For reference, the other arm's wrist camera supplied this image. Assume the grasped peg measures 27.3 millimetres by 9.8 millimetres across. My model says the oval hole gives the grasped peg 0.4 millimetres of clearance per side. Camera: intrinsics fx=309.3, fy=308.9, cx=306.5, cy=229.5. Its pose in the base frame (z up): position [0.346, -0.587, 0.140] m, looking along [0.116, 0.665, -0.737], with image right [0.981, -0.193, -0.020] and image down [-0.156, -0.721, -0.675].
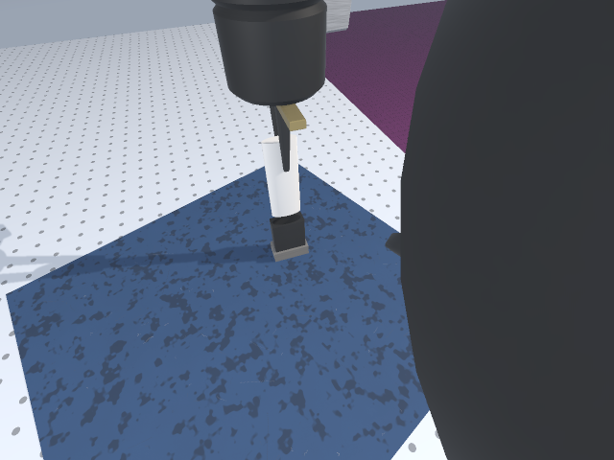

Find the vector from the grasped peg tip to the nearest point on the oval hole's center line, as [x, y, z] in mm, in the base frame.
[-0.3, 0.0, 0.0]
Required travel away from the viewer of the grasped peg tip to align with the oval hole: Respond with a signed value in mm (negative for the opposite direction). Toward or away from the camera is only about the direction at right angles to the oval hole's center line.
0.0
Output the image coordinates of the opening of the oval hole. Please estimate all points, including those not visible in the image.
(286, 219)
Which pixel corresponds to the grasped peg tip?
(286, 212)
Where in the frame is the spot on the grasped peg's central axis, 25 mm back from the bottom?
(284, 191)
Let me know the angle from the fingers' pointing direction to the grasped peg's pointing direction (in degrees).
0
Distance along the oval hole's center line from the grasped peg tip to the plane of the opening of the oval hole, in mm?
10.0 mm
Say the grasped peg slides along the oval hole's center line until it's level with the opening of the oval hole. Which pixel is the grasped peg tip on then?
(287, 219)
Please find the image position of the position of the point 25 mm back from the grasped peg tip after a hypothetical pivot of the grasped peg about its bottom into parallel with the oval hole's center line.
(284, 191)
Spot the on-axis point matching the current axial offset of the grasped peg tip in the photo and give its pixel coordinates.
(286, 212)
